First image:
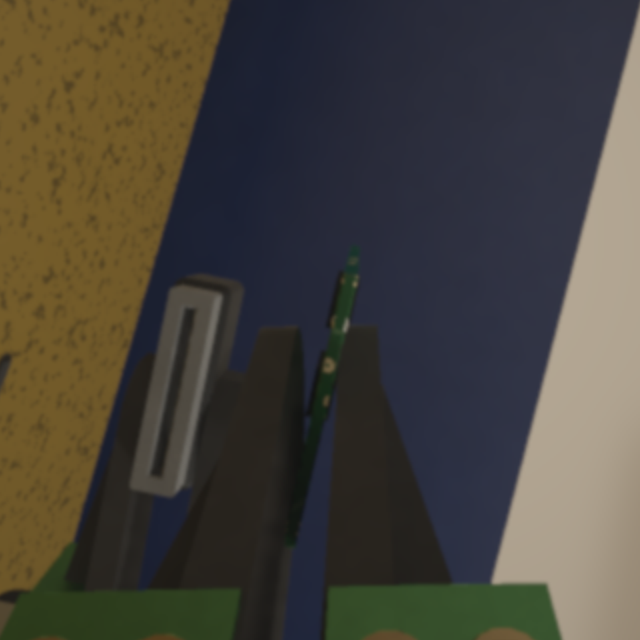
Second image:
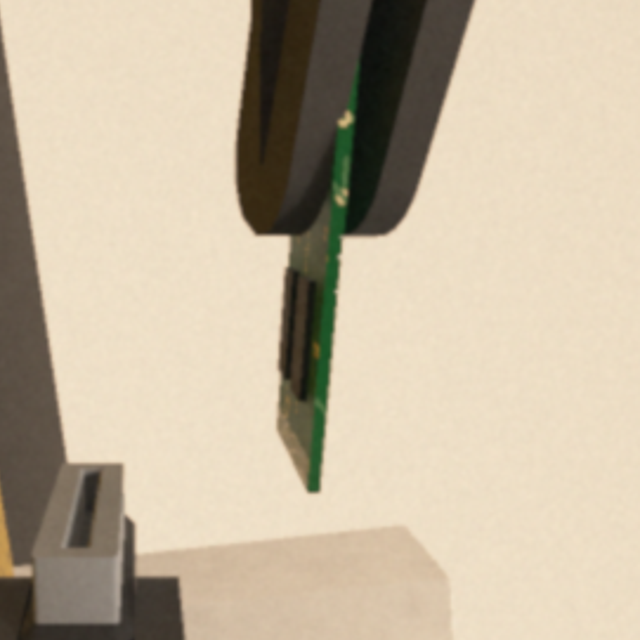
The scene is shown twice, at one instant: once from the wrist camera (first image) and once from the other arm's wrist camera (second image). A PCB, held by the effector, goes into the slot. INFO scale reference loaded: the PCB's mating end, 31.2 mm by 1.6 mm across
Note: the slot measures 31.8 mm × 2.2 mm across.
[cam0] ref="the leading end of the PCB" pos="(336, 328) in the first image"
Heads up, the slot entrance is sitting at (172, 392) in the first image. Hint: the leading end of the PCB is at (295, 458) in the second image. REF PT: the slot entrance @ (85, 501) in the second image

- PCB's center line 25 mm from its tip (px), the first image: (331, 354)
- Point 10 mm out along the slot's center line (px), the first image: (156, 404)
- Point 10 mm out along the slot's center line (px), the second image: (83, 417)
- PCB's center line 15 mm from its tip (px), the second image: (304, 347)
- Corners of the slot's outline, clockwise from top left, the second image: (83, 468), (100, 468), (87, 546), (65, 546)
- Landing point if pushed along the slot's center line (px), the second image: (295, 464)
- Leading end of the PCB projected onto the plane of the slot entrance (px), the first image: (336, 327)
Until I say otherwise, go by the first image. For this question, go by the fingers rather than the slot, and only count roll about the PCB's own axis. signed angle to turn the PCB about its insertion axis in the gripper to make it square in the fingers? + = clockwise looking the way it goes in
-14°
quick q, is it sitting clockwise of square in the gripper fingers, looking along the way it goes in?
yes
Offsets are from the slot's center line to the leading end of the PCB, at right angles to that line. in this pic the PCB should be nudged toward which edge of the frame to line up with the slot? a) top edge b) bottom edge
b
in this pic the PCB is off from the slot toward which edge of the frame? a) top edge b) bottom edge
a
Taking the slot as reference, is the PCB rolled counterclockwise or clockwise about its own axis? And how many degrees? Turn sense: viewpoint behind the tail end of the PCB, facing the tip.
1° clockwise
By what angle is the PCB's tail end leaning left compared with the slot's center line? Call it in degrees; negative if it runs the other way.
-1
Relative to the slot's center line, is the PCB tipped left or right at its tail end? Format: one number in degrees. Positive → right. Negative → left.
1
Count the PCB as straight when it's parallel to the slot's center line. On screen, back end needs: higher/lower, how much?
Higher, 3°
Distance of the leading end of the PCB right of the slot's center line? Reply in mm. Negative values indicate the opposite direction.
30
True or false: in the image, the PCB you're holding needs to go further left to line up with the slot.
True
